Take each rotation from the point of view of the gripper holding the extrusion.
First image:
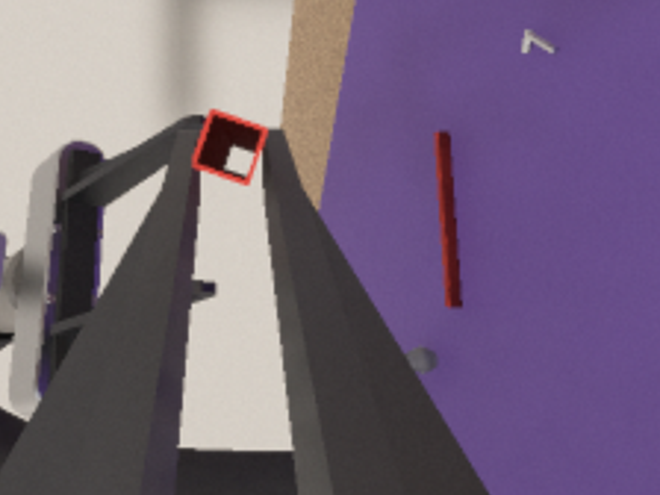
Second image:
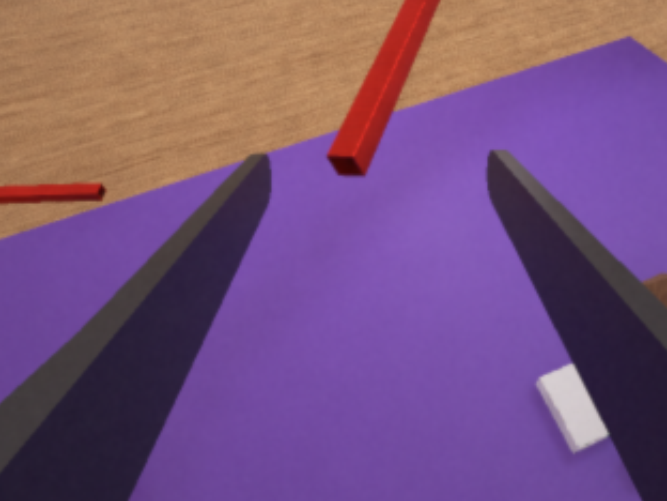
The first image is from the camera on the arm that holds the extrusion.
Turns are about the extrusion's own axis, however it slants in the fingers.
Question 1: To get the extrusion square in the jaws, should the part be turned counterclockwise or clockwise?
Counterclockwise
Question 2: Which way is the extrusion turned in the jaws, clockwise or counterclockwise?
Clockwise
